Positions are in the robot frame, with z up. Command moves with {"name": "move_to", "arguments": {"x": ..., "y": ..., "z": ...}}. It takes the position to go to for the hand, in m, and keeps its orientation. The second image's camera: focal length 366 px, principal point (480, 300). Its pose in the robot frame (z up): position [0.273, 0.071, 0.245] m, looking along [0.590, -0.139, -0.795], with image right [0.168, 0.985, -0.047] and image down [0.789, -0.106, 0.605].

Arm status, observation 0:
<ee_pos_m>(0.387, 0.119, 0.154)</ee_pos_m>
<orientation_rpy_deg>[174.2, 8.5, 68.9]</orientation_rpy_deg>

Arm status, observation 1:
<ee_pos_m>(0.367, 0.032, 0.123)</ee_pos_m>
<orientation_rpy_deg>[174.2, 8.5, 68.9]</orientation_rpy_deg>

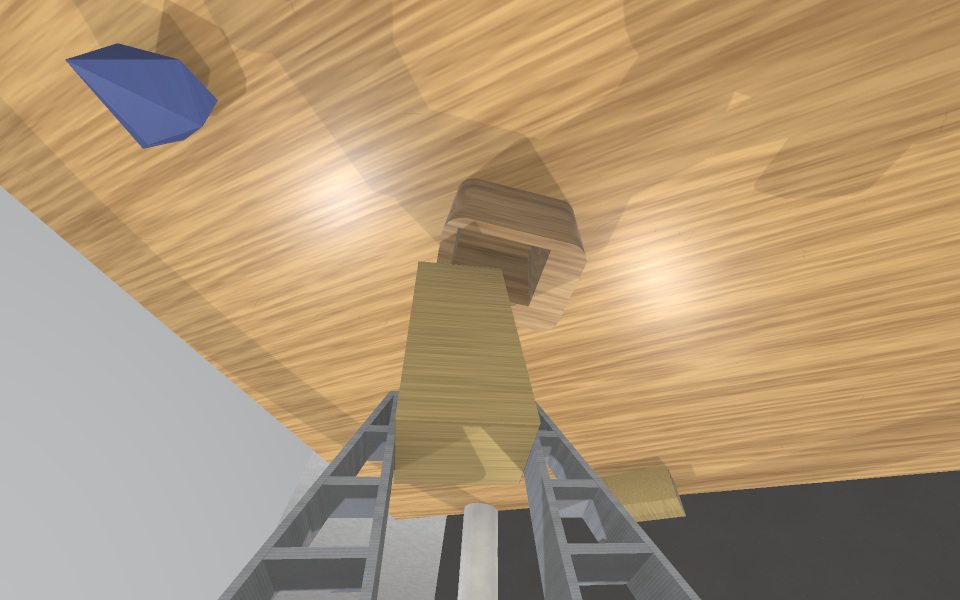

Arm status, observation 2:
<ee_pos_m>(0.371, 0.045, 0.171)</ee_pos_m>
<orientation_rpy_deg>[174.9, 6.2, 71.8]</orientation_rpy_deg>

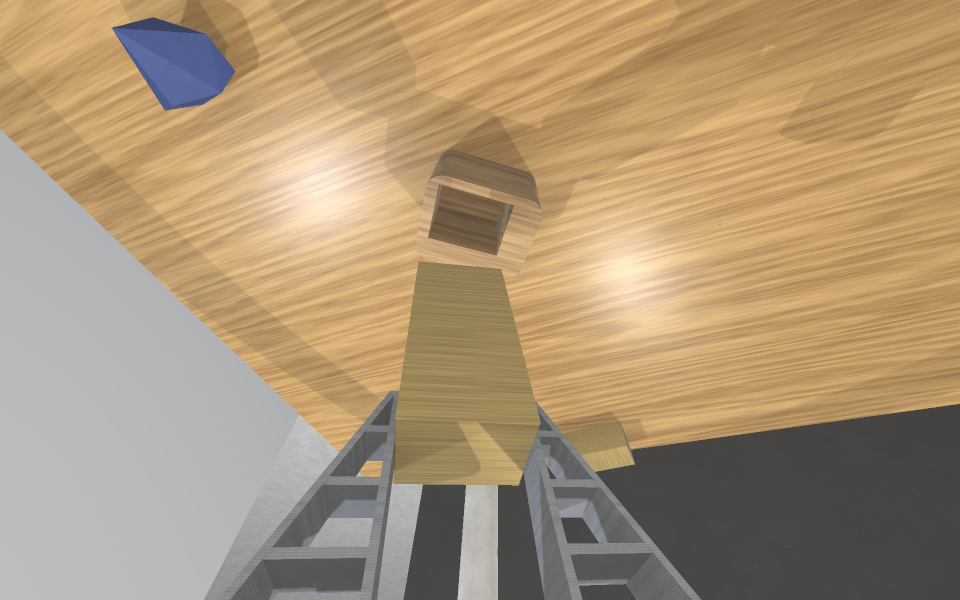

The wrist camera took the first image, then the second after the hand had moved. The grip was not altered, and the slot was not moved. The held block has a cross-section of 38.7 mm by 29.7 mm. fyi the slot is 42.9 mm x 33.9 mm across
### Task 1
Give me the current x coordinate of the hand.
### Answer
0.371

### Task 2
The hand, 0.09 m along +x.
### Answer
{"name": "move_to", "arguments": {"x": 0.461, "y": 0.045, "z": 0.171}}

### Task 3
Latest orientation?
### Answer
[174.9, 6.2, 71.8]

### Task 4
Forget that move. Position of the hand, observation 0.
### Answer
(0.387, 0.119, 0.154)

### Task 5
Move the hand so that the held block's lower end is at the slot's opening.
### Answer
{"name": "move_to", "arguments": {"x": 0.359, "y": 0.050, "z": 0.119}}
